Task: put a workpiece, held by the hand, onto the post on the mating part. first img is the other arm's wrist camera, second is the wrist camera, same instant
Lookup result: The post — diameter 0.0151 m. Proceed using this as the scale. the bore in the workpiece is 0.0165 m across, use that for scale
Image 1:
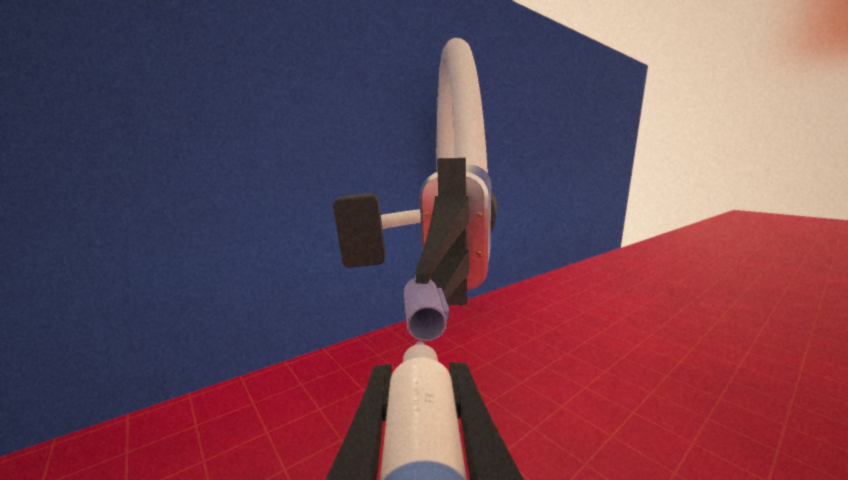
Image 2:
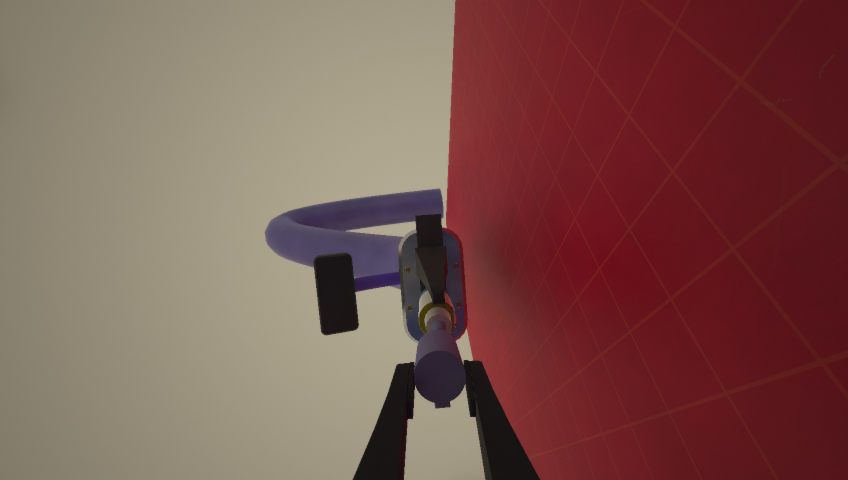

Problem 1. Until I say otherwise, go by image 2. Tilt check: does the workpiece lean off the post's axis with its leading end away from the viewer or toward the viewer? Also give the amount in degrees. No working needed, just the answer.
away, 4°
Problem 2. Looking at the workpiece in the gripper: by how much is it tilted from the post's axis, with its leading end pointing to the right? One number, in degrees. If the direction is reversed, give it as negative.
0
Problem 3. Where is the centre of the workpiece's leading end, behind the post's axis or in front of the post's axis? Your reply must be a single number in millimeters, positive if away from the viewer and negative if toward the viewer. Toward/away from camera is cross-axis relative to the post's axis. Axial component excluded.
3.4
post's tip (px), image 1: x=419, y=346
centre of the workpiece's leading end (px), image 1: x=427, y=323
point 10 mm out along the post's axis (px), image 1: x=419, y=333
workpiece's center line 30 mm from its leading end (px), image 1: x=421, y=295
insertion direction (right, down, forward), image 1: [0.03, 0.27, -0.96]
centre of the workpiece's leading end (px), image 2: x=437, y=350
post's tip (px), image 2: x=439, y=332
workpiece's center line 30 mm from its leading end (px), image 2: x=439, y=372
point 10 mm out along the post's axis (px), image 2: x=441, y=338
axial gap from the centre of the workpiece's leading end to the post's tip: 14.5 mm
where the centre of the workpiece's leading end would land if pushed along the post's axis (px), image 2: x=436, y=339
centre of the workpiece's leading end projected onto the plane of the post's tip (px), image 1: x=428, y=341
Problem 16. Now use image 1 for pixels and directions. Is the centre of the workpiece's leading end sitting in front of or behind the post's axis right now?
in front
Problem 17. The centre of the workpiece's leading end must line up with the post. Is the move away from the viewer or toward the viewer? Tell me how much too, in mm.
away, 2.1 mm
